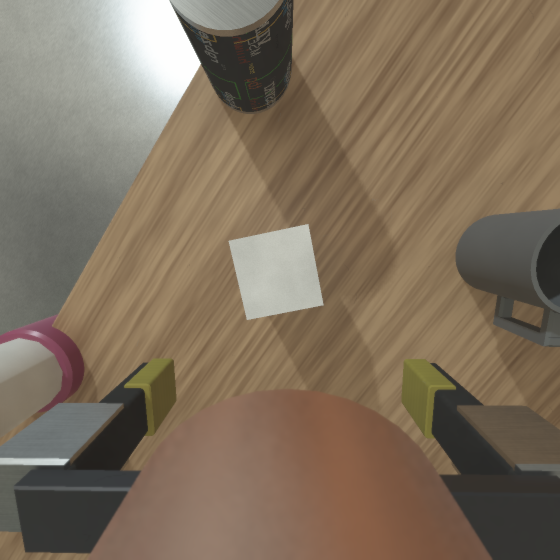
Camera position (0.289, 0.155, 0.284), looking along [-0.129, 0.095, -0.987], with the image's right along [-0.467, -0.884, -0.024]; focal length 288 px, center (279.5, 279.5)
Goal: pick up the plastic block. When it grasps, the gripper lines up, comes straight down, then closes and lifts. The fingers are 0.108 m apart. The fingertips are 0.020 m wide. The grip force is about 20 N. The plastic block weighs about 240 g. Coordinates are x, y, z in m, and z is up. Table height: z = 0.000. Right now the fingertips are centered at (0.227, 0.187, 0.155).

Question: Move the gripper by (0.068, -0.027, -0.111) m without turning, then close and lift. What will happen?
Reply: It's held firmly, and lifts cleanly.
